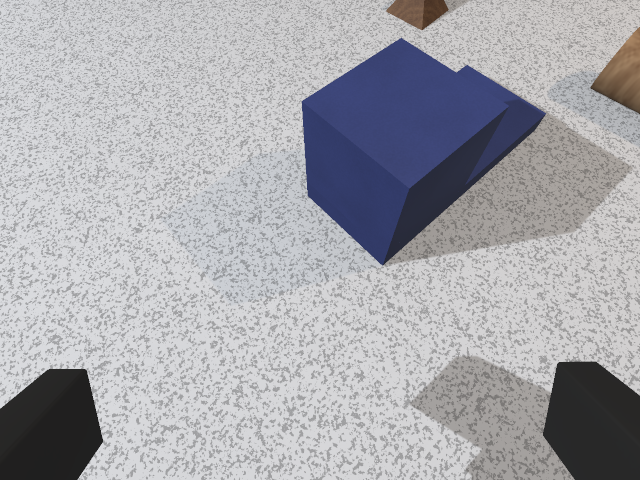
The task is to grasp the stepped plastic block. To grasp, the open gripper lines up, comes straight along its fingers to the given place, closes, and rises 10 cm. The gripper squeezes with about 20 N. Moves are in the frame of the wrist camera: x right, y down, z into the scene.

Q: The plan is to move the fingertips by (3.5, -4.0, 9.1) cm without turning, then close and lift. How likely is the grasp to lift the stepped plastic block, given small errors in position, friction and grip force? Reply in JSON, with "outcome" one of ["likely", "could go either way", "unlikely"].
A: {"outcome": "unlikely"}
